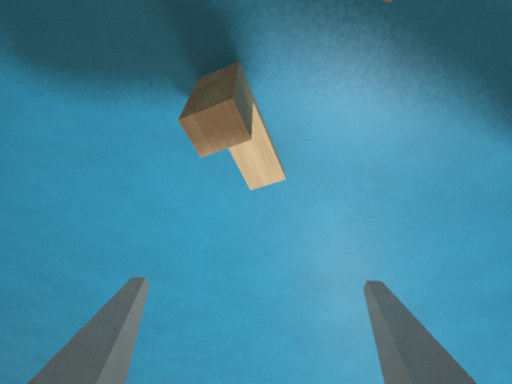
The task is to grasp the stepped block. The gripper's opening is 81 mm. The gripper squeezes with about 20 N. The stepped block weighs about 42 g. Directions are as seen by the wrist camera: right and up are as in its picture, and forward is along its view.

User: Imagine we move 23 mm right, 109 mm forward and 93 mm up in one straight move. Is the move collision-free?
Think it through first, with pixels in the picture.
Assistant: Path of the gripper's tip: (256, 282) to (287, 111)
Height above the table: 137 mm to -6 mm
After 84 mm, a finger hits the stepped block at (200, 157).
Answer: No.
